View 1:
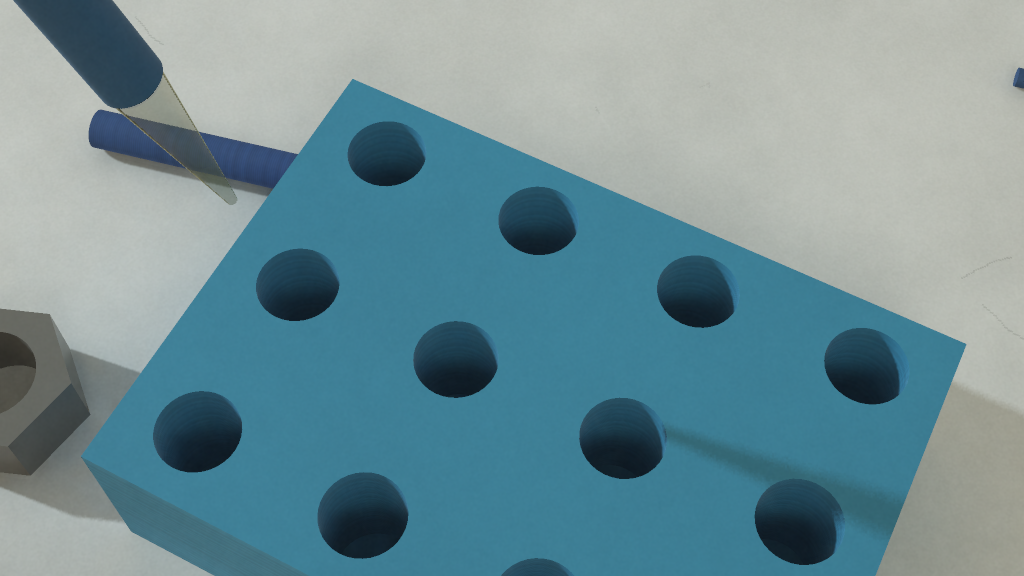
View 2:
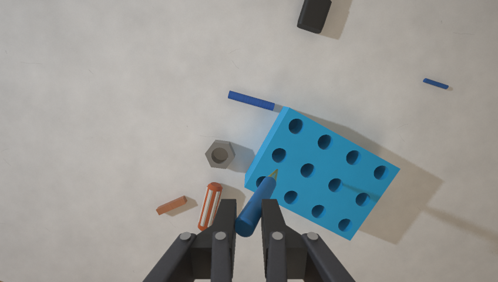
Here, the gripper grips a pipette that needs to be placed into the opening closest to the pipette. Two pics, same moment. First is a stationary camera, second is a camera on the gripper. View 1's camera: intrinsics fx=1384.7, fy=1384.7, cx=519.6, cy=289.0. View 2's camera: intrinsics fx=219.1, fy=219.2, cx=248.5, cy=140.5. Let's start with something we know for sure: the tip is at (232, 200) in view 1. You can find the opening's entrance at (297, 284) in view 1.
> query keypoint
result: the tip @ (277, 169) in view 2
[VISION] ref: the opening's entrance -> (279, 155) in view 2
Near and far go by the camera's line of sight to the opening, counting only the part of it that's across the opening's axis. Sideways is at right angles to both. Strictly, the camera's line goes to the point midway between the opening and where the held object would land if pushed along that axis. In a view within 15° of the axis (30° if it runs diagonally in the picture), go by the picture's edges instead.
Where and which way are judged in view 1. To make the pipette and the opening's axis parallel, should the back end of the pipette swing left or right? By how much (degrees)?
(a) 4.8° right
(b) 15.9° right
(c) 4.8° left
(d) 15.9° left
b

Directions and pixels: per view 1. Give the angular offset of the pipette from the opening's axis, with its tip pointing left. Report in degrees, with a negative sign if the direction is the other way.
-15.9

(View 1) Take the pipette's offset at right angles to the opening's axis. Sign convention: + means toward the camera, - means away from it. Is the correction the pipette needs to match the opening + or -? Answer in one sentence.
The correction is -.

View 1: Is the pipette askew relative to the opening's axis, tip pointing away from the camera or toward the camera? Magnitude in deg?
toward, 5.6°
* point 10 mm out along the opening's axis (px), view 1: (291, 259)
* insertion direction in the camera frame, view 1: [-0.02, 0.49, 0.87]
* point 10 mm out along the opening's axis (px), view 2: (280, 158)
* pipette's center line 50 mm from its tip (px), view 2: (265, 190)
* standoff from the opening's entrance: 37.7 mm
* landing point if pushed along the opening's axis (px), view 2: (273, 158)
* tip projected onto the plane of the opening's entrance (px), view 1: (262, 301)
